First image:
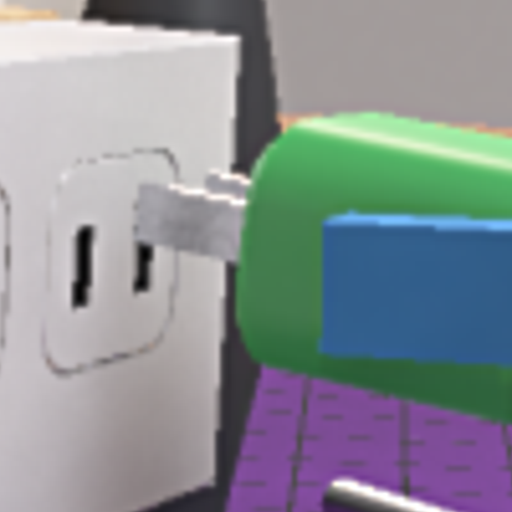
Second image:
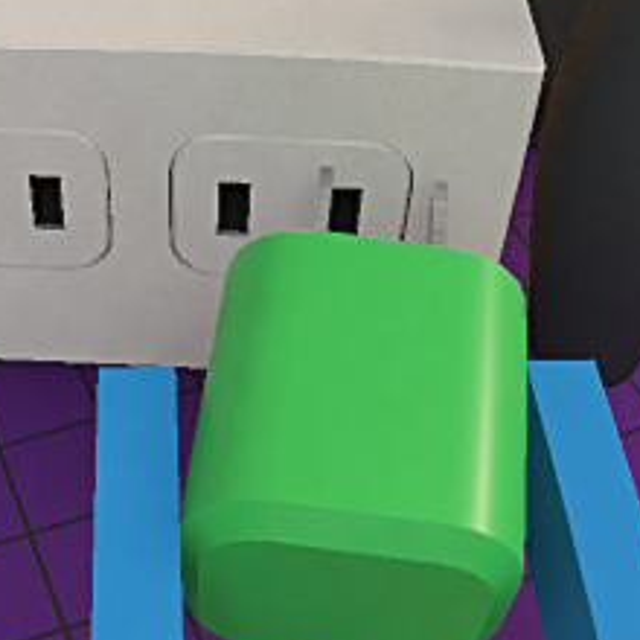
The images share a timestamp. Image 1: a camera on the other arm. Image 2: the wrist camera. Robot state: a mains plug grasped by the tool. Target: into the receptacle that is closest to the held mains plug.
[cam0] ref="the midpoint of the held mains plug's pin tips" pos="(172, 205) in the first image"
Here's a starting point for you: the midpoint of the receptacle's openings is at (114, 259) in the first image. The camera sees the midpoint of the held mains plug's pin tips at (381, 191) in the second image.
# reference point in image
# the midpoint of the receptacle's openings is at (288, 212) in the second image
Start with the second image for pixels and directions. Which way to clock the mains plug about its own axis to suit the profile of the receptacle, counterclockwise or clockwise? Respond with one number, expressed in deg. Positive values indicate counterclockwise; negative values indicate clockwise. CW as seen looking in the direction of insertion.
0
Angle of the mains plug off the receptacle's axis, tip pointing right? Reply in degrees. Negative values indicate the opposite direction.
6
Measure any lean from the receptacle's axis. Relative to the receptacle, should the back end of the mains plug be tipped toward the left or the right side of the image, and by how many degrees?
Toward the right side, 6 degrees
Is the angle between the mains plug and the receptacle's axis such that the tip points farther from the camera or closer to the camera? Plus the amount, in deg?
Closer, 3°
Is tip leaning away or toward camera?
toward
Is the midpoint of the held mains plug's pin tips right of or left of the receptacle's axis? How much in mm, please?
Right, 10.6 mm
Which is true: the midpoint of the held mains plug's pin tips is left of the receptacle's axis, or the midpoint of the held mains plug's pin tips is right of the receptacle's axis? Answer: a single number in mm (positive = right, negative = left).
10.6
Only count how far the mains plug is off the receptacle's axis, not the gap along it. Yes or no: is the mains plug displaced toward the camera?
Yes
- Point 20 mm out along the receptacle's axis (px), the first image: (284, 281)
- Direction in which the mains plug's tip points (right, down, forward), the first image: [-0.88, -0.13, 0.46]
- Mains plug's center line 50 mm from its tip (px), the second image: (342, 592)
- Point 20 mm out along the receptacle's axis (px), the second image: (288, 342)
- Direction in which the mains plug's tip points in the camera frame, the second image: [0.18, -0.80, 0.57]
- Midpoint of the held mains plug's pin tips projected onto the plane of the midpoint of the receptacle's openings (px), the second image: (381, 185)
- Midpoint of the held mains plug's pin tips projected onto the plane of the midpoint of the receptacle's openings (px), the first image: (164, 204)
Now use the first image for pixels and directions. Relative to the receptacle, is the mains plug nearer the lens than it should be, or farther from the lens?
Farther
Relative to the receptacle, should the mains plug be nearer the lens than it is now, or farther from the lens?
Nearer
